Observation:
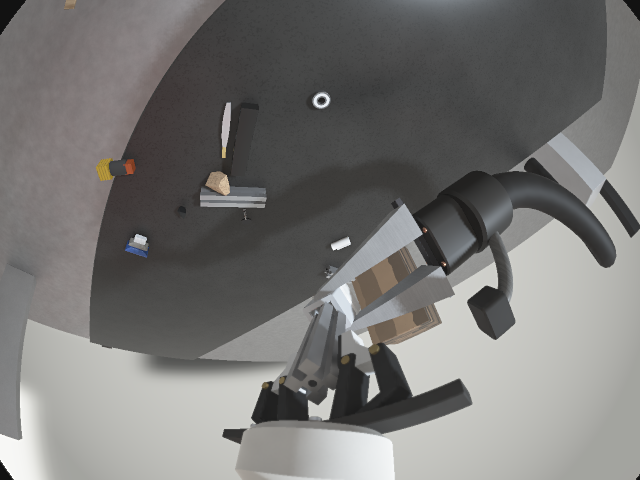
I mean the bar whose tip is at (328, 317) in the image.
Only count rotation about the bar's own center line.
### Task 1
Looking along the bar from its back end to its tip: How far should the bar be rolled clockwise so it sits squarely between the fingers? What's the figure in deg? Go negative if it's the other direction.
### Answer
22
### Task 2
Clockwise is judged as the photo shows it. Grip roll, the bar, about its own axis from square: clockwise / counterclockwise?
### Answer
counterclockwise
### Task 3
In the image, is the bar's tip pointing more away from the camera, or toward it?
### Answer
away
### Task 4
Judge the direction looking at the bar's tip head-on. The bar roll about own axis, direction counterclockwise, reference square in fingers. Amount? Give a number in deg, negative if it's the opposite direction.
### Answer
-22
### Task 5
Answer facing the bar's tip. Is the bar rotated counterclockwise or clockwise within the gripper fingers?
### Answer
clockwise
